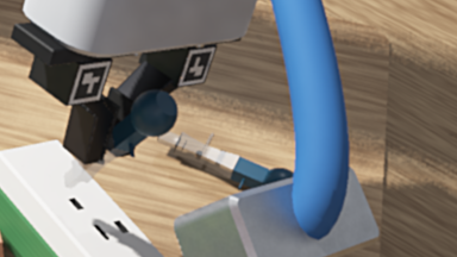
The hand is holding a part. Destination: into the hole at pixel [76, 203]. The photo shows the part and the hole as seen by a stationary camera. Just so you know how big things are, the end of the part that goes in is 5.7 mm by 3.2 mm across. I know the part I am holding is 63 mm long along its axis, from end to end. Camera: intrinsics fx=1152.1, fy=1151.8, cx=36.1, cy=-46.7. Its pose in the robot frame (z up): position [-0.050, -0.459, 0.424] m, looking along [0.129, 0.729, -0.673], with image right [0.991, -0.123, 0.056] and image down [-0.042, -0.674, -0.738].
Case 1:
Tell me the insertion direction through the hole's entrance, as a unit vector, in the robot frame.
[-0.37, -0.21, -0.91]

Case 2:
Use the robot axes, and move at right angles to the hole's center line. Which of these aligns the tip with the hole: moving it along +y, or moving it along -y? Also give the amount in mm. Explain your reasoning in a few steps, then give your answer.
Move right ≈ 7.2 mm, along [0.83, -0.52, -0.22]
Move to the far side ≈ 9.2 mm, along [0.43, 0.83, -0.36]
y: 7.2 × -0.52 + 9.2 × 0.83 = 3.9 mm
Final answer: 3.9 mm +y

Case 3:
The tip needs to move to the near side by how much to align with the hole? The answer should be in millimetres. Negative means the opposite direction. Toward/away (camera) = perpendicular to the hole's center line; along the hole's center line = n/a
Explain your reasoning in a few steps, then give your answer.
Tip at (67, 181), hole at (76, 203)
Gap along the axis ≈ 13.1 mm
Pushed straight in, it lands at (54, 206)
Its miss has a component of 13.5 px to the near side
Scale that way ≈ 1.46 px/mm
Offset = 13.5 / 1.46 = 9.2 mm
Final answer: -9.2

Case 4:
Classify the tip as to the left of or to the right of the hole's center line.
Left

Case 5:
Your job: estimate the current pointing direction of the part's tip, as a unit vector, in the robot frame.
[-0.48, 0.14, -0.87]

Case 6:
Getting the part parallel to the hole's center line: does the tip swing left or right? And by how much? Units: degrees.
16° right

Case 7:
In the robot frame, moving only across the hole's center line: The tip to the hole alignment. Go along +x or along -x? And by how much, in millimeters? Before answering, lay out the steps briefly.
Move right ≈ 7.2 mm, along [0.83, -0.52, -0.22]
Move to the far side ≈ 9.2 mm, along [0.43, 0.83, -0.36]
x: 7.2 × 0.83 + 9.2 × 0.43 = 9.9 mm
Final answer: 9.9 mm +x

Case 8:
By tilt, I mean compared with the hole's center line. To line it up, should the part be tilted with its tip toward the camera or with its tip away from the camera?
Tilt it 14° with its tip toward the camera.

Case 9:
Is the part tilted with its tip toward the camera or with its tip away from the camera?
It's tilted 14° with its tip away from the camera.

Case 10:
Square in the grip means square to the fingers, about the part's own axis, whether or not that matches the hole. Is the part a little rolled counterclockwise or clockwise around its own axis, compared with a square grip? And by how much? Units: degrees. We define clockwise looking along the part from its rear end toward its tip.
Can't tell exactly from this view: somewhere between 28° clockwise and 6° counterclockwise. A closer look or another angle would help.

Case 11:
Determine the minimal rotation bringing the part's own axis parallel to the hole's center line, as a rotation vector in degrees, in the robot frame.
[-18, -7, 9]

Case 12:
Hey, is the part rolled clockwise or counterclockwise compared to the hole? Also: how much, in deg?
Unclear from this view: probably between 29° clockwise and 6° counterclockwise. I'd look again from closer, or from another side.
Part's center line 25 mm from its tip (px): (104, 152)
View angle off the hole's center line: 56°
